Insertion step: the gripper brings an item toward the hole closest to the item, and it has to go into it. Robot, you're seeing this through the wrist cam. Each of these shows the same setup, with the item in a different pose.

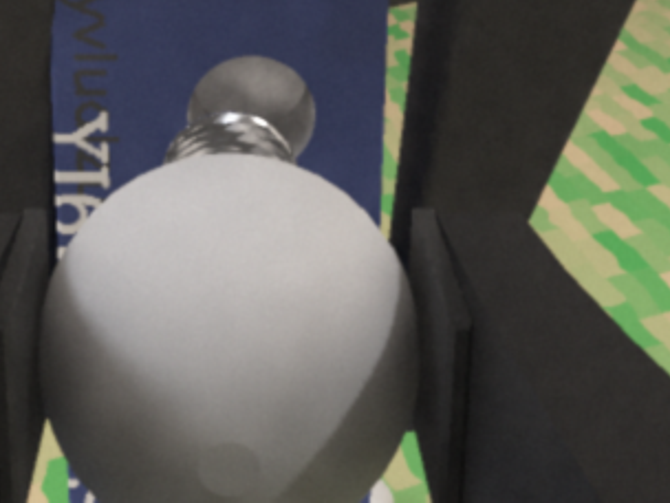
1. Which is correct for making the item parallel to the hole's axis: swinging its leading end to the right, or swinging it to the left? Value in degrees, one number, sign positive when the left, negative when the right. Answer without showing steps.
0
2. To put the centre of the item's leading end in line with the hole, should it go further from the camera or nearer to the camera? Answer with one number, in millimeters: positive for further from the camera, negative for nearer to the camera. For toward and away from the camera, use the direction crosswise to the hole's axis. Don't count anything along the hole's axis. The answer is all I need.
0.2
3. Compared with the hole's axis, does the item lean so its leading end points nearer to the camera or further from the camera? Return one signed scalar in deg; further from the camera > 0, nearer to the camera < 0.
0
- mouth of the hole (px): x=251, y=116
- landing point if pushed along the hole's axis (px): x=229, y=115
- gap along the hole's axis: 13.0 mm

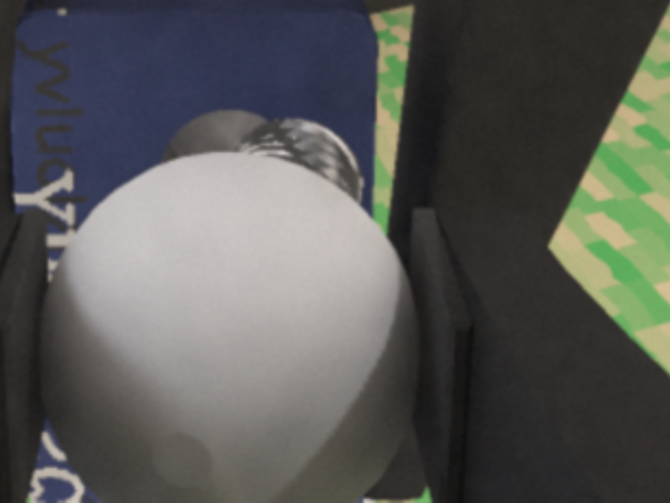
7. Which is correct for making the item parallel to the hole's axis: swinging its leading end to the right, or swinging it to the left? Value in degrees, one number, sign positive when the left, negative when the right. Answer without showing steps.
13
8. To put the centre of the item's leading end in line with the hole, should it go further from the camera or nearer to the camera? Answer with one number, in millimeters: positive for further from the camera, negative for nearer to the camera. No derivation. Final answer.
0.6
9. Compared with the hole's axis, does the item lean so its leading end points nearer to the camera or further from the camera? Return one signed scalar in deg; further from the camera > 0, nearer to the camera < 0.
2
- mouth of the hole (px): x=229, y=174
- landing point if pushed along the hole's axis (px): x=293, y=163
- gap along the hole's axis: 3.3 mm

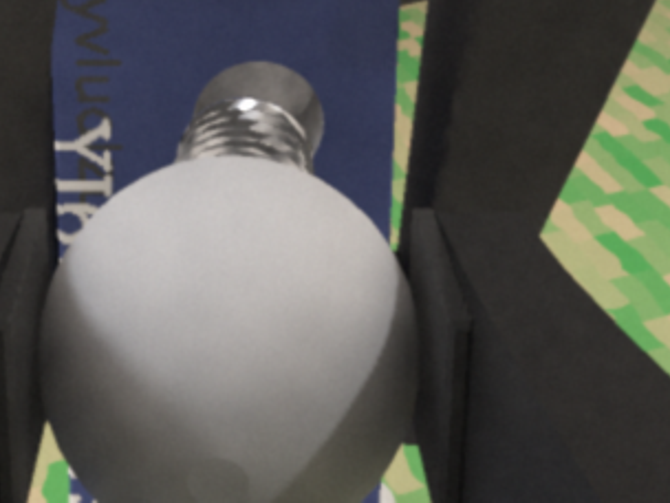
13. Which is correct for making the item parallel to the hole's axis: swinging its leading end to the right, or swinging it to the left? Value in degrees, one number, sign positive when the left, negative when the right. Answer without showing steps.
3
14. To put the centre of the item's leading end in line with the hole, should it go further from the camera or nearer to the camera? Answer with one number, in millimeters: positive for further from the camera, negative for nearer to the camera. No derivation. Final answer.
1.1
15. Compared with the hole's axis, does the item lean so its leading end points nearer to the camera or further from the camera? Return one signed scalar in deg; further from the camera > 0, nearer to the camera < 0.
-4
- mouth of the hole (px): x=258, y=123
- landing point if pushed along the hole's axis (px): x=243, y=112
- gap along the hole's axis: 9.9 mm

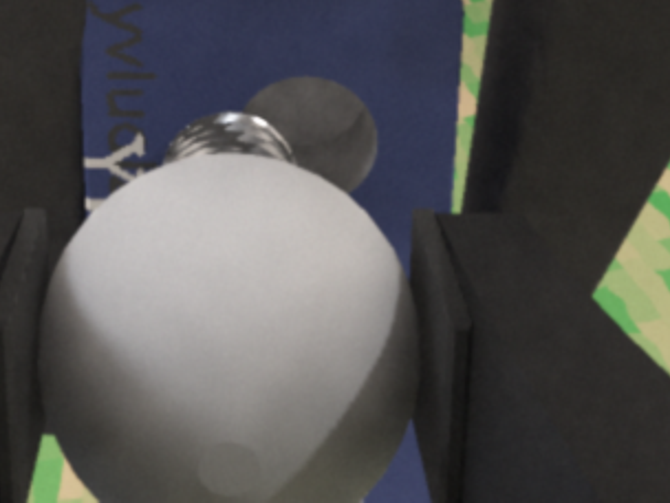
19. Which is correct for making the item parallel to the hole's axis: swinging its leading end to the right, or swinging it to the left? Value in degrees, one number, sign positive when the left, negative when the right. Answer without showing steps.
-2
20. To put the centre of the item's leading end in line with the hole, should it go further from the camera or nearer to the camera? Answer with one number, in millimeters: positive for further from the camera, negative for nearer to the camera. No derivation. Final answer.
-2.7
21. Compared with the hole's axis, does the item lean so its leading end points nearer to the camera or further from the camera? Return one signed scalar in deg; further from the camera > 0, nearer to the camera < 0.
3
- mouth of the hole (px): x=305, y=142
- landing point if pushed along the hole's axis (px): x=229, y=169
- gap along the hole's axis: 0.5 mm

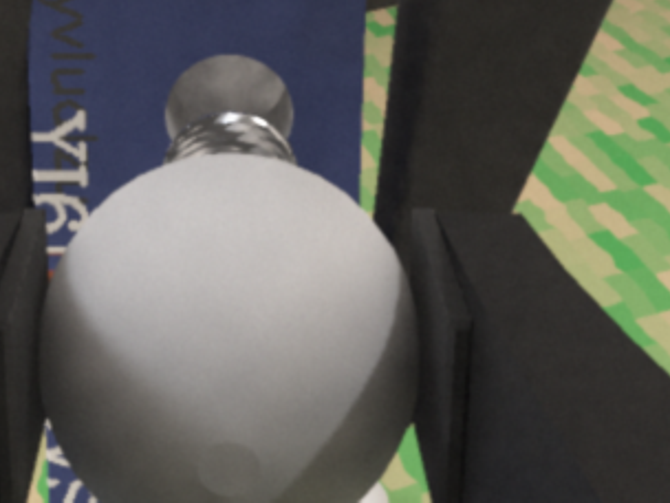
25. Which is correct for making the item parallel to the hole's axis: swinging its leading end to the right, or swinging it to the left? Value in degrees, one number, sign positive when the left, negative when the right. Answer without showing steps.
0
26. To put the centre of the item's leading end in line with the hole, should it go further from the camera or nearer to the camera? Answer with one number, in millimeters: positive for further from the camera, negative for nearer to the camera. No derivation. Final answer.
0.0
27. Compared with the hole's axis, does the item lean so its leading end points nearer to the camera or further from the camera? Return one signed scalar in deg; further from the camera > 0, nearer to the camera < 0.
0
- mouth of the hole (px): x=229, y=115
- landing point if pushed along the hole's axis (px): x=229, y=115
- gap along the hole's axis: 12.9 mm
